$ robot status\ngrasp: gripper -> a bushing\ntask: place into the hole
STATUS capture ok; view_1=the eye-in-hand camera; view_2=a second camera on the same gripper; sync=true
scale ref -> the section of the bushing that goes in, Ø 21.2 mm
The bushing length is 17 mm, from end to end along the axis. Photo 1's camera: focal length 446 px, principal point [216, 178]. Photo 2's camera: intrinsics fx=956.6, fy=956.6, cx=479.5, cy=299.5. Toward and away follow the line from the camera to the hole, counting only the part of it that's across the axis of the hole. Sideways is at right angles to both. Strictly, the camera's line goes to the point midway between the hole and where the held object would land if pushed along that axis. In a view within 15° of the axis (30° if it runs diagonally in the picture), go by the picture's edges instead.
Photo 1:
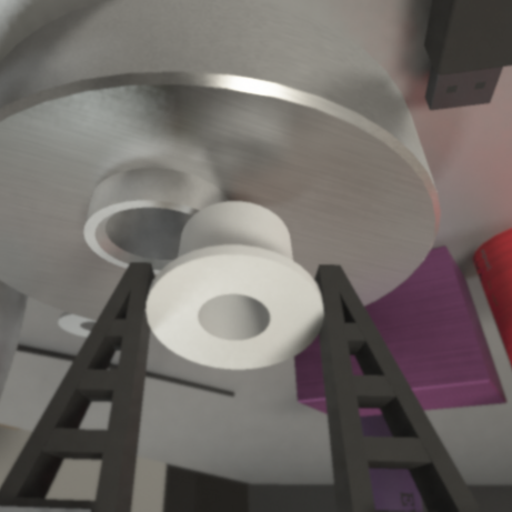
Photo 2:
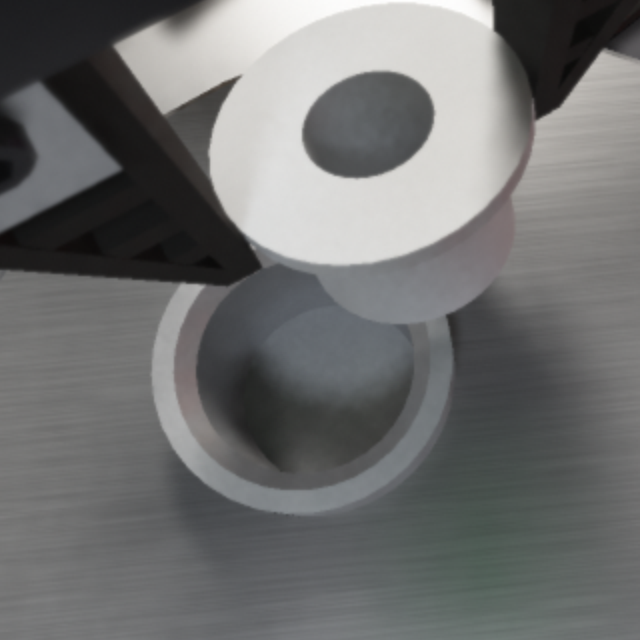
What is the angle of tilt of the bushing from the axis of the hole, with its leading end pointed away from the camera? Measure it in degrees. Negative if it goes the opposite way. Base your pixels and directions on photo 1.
17
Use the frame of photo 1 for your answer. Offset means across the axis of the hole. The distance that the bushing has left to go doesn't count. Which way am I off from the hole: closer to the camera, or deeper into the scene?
Closer to the camera.
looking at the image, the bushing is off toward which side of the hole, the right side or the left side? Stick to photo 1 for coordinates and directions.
the right side
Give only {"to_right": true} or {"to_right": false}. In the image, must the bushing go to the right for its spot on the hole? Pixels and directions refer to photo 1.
{"to_right": false}
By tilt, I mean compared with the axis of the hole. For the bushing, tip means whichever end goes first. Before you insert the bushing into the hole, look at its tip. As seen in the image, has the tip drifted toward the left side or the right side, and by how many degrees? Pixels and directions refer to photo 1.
The right side, 2 degrees
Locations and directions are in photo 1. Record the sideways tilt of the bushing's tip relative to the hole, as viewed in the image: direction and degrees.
Right, 2°
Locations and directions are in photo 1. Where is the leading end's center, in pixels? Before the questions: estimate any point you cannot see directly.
[235, 244]
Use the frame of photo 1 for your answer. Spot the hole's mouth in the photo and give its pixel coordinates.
[158, 242]
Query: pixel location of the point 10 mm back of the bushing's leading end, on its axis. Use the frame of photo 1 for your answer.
[234, 284]
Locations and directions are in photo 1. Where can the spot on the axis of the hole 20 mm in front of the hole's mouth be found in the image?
[146, 339]
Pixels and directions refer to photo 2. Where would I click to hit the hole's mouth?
[302, 359]
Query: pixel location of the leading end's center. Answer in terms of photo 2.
[412, 231]
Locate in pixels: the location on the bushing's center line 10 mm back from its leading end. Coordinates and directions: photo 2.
[388, 173]
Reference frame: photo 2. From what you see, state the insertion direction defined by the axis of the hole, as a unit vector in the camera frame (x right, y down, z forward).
[0.00, 0.25, 0.97]
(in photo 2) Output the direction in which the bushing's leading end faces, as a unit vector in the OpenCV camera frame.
[0.16, 0.48, 0.86]
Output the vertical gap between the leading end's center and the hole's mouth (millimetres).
3.3
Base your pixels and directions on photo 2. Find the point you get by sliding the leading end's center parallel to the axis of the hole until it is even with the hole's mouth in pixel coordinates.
[414, 241]
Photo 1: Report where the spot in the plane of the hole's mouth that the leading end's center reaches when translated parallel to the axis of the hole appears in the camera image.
[235, 229]
